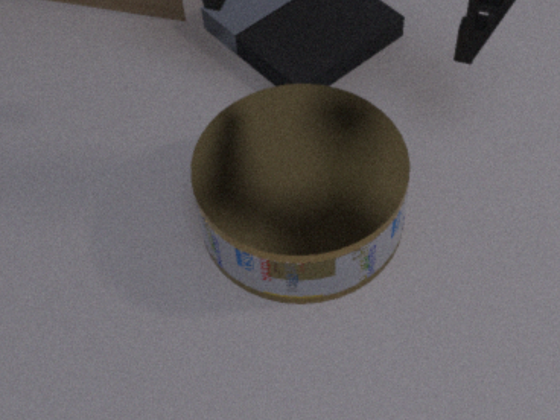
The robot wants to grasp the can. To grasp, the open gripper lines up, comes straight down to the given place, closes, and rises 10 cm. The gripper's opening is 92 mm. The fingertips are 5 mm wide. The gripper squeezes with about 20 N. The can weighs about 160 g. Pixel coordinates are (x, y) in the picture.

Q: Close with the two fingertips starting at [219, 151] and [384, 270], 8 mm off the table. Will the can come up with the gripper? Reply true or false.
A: true
